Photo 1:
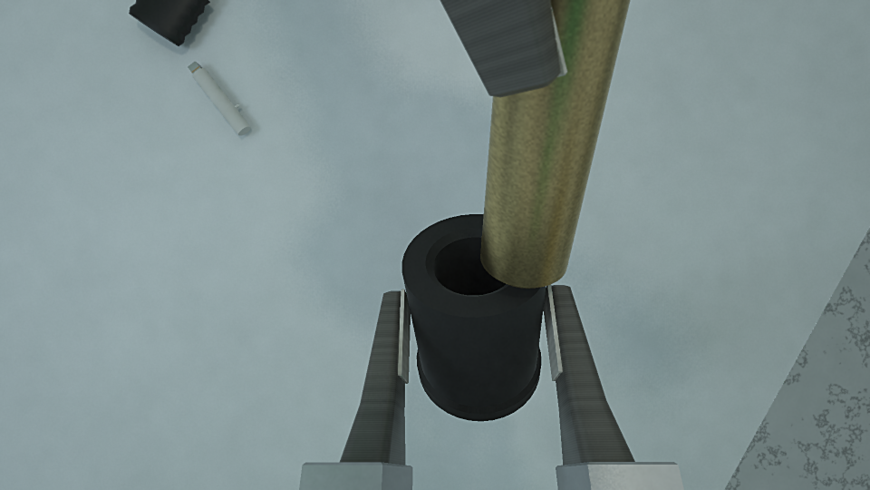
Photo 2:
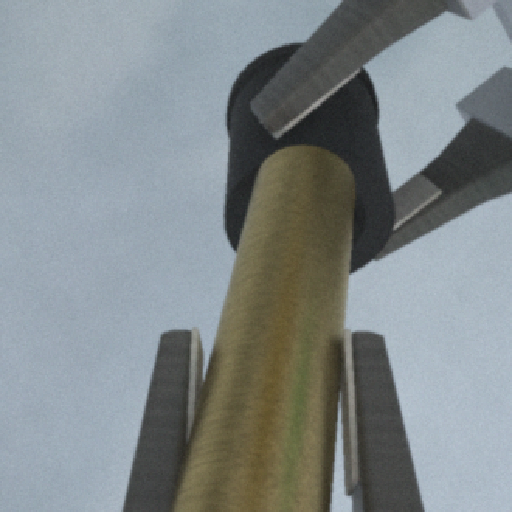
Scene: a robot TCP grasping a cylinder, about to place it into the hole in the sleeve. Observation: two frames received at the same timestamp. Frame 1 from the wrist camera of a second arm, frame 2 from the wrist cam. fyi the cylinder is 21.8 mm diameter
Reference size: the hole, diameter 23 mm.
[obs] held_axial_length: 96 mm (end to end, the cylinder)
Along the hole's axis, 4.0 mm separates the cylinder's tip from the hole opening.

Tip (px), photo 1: (522, 264)
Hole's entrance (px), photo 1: (473, 259)
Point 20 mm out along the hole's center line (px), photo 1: (471, 201)
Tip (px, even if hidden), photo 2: (305, 182)
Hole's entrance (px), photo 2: (308, 221)
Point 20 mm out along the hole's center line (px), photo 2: (312, 278)
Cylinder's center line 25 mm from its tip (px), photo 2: (293, 254)
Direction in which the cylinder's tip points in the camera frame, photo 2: [0.22, -0.63, 0.75]
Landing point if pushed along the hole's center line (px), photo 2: (305, 172)
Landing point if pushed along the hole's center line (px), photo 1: (521, 275)

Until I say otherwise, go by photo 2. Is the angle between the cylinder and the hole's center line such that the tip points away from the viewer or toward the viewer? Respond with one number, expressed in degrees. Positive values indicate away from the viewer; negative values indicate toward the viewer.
2

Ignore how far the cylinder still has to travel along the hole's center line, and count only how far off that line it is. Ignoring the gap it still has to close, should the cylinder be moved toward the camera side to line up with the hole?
No

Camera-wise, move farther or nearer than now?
Farther

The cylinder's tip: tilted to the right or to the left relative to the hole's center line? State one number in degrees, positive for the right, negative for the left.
7

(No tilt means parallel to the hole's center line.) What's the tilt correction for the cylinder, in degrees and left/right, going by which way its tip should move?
7° left

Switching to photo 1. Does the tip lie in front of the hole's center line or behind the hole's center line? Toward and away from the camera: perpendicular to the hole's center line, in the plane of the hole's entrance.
In front

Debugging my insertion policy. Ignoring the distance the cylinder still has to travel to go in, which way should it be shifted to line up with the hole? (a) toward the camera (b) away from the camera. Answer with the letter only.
b
